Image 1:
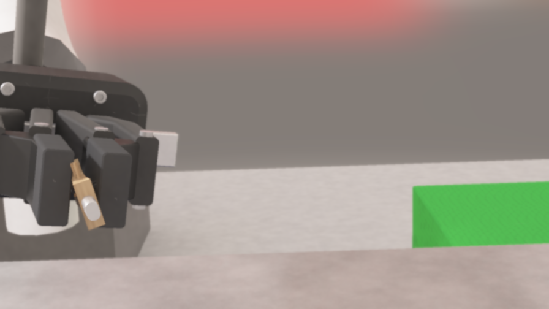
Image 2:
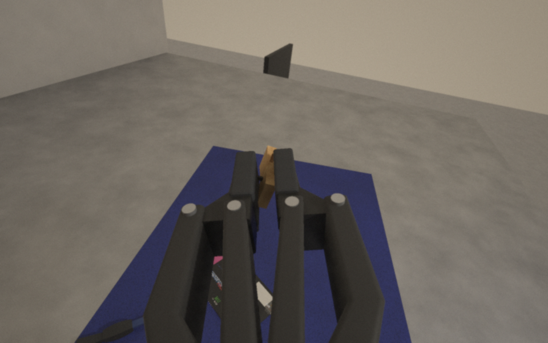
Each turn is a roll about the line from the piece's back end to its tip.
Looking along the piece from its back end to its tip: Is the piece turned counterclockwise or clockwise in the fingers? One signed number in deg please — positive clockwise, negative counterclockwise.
+23

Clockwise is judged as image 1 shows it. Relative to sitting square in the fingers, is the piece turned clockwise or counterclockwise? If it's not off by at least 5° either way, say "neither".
counterclockwise

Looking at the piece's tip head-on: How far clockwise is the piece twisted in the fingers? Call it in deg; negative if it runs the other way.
-23
